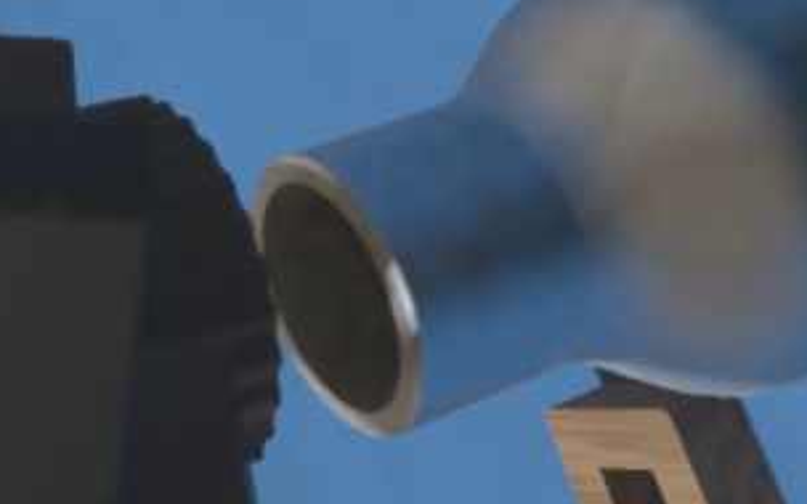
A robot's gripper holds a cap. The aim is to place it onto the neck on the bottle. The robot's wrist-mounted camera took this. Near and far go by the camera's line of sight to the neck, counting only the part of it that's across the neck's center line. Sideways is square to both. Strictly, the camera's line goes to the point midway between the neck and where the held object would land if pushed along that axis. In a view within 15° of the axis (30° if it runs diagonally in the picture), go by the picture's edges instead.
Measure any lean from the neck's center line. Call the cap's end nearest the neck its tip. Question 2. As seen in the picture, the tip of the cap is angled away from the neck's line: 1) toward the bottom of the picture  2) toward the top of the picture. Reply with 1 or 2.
1

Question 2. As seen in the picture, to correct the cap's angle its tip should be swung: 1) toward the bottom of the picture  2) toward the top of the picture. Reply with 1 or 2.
2

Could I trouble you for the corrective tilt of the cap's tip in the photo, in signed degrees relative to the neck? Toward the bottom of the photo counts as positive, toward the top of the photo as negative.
-4°

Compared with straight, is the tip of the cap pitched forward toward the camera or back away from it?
The tip is pitched back away from the camera.

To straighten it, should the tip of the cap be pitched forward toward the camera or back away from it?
The tip should be pitched forward toward the camera.

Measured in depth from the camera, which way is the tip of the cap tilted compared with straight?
Away from the camera

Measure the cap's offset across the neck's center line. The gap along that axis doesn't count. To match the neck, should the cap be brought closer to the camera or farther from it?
Closer

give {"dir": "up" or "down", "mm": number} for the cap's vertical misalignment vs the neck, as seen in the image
{"dir": "up", "mm": 5.1}
